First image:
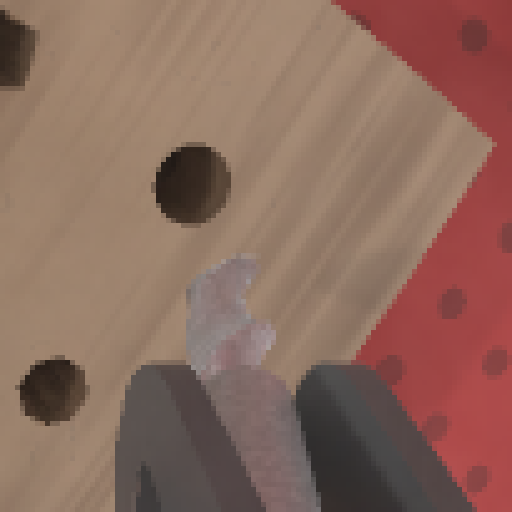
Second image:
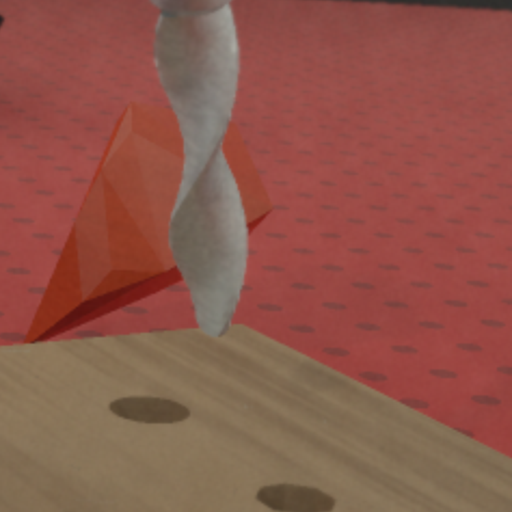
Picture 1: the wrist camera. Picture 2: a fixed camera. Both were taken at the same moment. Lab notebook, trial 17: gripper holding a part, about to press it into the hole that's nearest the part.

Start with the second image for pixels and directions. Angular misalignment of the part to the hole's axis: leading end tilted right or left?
Right

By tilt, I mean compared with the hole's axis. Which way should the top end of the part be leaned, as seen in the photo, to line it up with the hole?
Right

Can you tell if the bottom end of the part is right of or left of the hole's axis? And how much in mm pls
7 mm right

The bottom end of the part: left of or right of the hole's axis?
Right

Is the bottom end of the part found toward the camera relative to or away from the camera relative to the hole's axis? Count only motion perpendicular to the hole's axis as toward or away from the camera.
Toward

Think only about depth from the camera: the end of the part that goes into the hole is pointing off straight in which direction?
Away from the camera

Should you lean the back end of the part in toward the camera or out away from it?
away

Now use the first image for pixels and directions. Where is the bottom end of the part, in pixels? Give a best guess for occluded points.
(221, 281)

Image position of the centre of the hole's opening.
(192, 185)

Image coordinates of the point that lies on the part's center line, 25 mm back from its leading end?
(233, 352)

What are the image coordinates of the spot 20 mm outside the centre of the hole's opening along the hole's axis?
(256, 227)

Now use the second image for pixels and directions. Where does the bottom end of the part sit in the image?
(212, 315)

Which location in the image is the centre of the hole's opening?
(149, 409)

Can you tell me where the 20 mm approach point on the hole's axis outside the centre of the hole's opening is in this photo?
(163, 259)

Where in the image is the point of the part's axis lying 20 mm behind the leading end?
(203, 173)

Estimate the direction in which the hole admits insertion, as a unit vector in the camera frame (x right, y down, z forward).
[-0.10, 0.95, 0.30]

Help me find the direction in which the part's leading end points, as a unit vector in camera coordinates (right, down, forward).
[0.05, 0.82, 0.58]

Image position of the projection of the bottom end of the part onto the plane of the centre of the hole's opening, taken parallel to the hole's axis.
(201, 425)

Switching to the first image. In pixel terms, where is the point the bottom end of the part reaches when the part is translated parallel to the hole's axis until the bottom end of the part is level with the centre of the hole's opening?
(178, 246)

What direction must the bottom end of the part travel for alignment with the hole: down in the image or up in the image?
Up

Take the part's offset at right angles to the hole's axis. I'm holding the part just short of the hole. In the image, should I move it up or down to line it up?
up

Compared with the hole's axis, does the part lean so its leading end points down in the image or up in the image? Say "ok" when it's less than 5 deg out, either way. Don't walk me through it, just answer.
ok

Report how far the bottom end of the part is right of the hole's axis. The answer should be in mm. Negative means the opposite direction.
-1
